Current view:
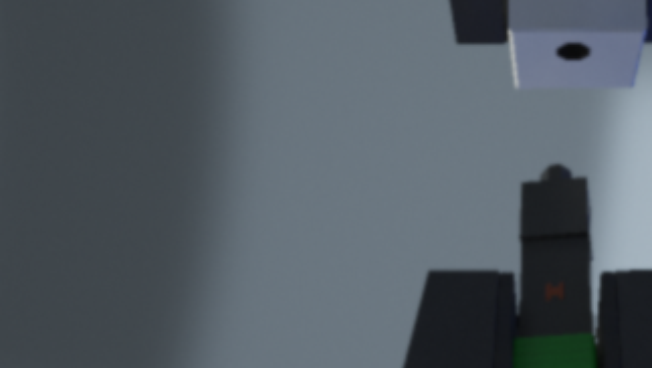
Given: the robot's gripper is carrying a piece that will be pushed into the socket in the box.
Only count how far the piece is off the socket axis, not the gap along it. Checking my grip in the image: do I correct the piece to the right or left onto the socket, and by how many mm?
Right, 3.2 mm
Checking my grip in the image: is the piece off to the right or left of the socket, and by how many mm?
Left, 3.2 mm
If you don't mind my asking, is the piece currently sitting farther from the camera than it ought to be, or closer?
closer
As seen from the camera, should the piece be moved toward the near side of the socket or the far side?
far
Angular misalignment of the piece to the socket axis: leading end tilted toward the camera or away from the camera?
Away
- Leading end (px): (556, 172)
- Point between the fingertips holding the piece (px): (557, 301)
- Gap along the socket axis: 23.8 mm
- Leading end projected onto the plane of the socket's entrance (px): (555, 45)
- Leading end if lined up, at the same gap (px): (575, 177)
